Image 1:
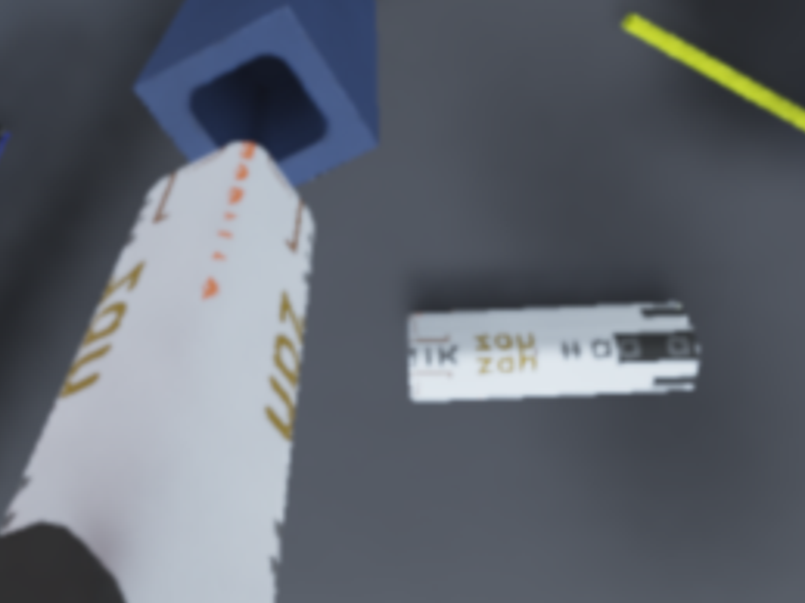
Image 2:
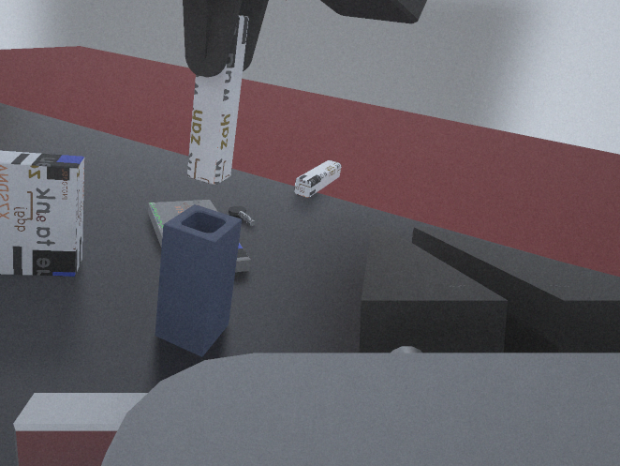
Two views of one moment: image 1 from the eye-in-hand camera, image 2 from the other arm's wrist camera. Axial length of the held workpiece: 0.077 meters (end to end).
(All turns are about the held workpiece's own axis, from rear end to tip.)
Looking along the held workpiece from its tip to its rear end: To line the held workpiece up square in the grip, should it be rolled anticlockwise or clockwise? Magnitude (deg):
Anticlockwise, 4.9°
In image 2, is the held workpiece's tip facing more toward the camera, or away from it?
Away
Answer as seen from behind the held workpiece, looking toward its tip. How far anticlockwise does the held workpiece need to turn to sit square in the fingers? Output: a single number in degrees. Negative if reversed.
-4.9
